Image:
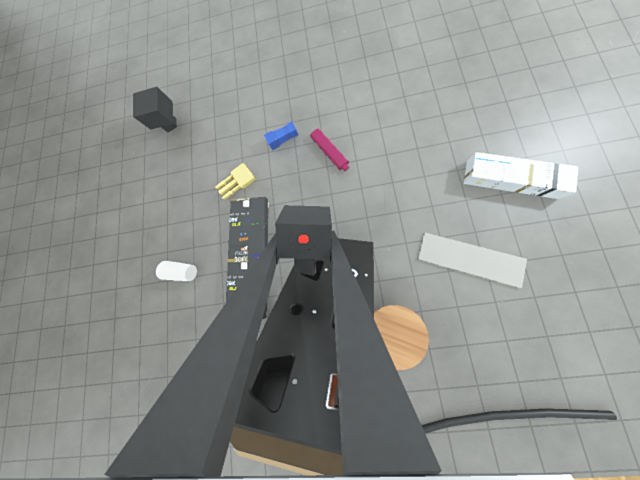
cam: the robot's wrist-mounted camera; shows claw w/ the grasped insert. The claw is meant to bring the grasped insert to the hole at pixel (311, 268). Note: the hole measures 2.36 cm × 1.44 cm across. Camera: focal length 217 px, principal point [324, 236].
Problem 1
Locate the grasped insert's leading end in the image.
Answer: [305, 265]
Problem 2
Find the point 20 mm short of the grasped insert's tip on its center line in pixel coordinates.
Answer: [305, 238]
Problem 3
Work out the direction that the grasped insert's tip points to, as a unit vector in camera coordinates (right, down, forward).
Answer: [-0.04, 0.90, 0.44]
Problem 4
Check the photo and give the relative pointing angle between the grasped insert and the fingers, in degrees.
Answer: 96
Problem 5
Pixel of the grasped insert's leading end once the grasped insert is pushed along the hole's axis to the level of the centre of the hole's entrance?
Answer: [306, 280]
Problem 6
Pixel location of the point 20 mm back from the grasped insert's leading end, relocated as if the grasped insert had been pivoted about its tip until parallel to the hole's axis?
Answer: [304, 240]
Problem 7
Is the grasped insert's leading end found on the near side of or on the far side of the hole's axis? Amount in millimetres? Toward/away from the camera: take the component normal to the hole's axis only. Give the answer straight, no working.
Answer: 13 mm to the near side
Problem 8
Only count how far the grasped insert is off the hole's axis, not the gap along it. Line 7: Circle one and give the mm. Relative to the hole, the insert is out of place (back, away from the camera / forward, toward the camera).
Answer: Forward, toward the camera, 13 mm
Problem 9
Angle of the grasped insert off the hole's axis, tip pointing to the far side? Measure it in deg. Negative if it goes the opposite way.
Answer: -6
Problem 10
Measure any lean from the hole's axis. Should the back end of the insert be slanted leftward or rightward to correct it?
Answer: It should be slanted leftward.
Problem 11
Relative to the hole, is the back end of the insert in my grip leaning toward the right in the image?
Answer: Yes
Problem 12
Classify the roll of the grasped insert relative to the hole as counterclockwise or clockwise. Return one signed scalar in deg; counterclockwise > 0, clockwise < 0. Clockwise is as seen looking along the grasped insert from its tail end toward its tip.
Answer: 11
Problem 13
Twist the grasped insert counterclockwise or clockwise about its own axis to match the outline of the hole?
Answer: Clockwise
